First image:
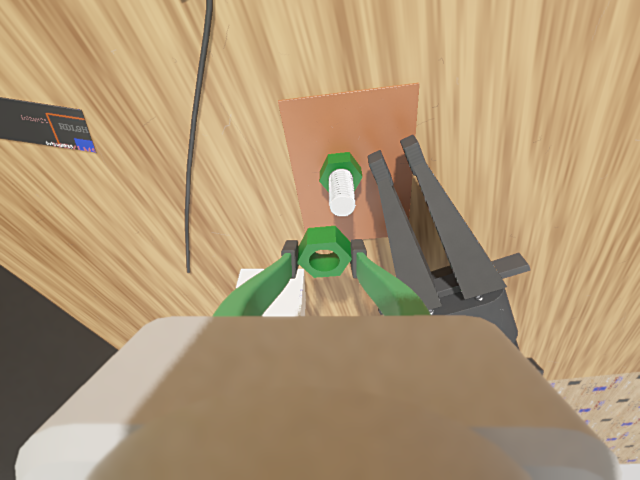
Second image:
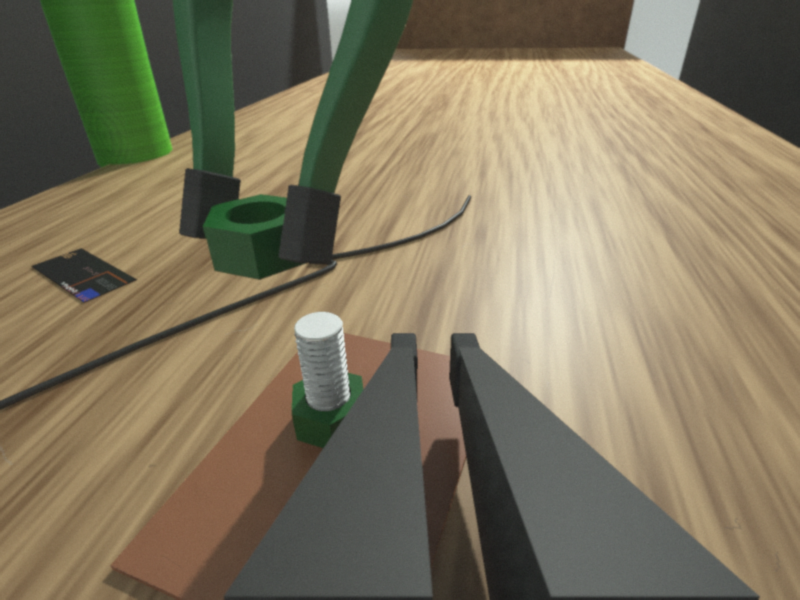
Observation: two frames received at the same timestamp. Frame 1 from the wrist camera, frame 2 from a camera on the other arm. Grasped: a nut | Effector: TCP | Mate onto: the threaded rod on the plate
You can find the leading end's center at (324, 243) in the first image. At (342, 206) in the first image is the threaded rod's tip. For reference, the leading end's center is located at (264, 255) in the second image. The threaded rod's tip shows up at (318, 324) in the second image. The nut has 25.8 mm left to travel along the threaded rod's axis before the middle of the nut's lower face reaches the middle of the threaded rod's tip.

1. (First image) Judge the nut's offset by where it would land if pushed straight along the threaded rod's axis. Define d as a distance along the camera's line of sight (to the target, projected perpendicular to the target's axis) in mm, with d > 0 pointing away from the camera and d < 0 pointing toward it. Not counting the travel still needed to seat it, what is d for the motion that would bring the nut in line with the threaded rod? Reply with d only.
-6.2

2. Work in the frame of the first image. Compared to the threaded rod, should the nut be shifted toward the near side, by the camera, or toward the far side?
Toward the near side, 6.2 mm.
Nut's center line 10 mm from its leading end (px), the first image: (324, 256)
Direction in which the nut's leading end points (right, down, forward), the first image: [0.01, -0.67, 0.74]
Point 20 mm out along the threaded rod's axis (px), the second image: (310, 270)
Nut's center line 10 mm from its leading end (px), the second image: (258, 224)
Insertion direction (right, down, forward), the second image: [0.02, 0.84, 0.54]
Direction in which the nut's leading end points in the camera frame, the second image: [0.01, 0.84, 0.54]
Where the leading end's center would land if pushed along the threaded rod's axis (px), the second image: (278, 326)
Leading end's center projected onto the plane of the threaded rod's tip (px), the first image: (324, 215)

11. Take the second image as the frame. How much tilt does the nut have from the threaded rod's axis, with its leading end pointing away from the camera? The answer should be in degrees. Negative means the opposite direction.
-0.1
